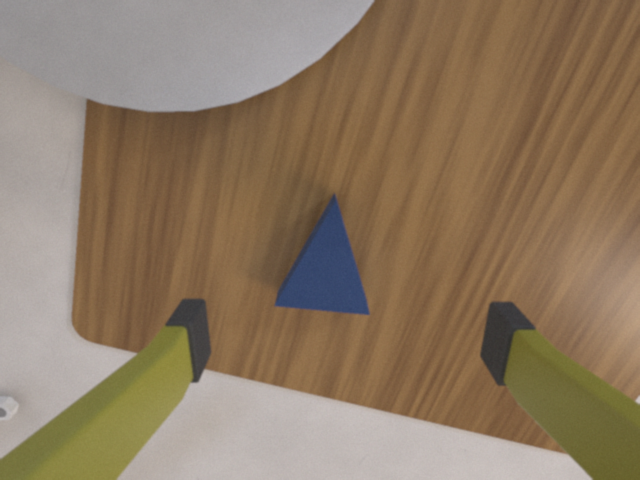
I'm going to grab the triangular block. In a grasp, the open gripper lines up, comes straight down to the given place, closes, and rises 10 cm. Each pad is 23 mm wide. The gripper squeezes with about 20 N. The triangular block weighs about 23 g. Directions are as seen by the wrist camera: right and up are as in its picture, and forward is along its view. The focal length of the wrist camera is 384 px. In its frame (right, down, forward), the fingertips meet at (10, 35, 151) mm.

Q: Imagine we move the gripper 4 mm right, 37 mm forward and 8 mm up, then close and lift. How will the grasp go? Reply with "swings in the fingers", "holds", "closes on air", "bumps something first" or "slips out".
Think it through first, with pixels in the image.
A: Open fingertips: (238, 292) and (458, 294)
Their height above the table: 25 mm
Way in: clear.
Between the pads: nothing. They close 9 mm short of it.
Answer: closes on air

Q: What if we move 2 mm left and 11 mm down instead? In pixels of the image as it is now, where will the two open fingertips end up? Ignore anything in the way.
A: (203, 354) and (477, 357)

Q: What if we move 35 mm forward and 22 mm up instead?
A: (229, 264) and (453, 266)

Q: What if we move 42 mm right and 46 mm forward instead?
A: (317, 306) and (528, 308)

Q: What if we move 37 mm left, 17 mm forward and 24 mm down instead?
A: (136, 372) and (383, 375)

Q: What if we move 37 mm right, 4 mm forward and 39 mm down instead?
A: (303, 421) and (571, 424)
